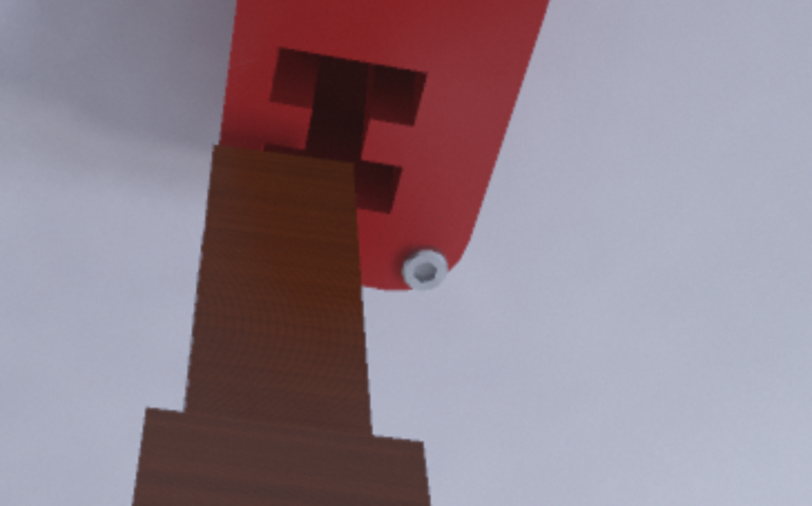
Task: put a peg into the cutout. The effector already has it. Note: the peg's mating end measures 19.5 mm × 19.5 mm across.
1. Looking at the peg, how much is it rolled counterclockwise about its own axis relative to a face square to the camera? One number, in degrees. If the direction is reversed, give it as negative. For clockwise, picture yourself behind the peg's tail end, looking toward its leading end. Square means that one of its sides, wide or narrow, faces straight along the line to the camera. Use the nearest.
-8
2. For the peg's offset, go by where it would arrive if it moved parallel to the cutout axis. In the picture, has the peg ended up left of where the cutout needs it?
Yes
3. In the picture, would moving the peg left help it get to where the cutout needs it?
No
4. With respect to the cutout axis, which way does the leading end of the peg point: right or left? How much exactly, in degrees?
4° left
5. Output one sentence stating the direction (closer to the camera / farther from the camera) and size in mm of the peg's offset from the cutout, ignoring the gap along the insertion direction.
The peg is 10 mm farther from the camera.
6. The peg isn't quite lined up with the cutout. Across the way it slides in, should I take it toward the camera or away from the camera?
toward
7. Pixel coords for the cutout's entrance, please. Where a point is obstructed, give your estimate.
x=336, y=134
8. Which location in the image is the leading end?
x=272, y=216
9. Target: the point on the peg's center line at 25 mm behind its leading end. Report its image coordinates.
x=269, y=315
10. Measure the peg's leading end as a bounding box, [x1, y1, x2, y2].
[205, 147, 343, 278]
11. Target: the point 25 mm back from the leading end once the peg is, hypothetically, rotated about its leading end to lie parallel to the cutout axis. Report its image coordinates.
x=254, y=313
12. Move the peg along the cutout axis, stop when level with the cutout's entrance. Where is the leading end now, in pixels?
x=276, y=191
